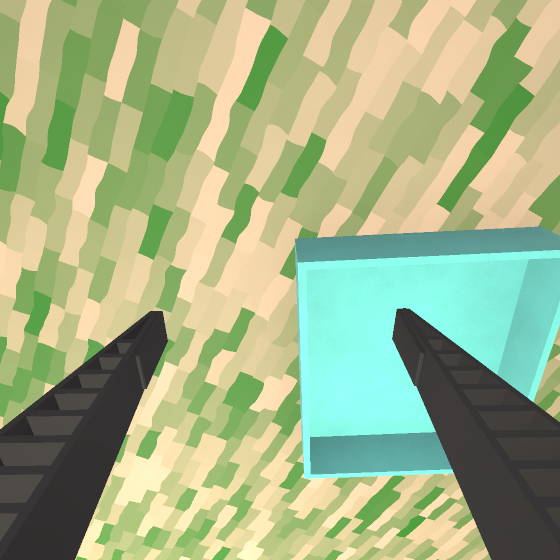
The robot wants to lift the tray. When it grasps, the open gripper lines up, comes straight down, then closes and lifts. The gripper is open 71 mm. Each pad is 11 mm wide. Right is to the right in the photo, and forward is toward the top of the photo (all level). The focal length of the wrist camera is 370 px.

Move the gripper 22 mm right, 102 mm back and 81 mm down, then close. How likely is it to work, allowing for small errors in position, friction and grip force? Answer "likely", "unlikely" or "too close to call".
likely

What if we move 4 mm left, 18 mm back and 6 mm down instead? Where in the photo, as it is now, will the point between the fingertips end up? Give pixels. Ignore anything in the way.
(269, 357)

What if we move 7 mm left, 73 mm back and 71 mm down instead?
(267, 362)
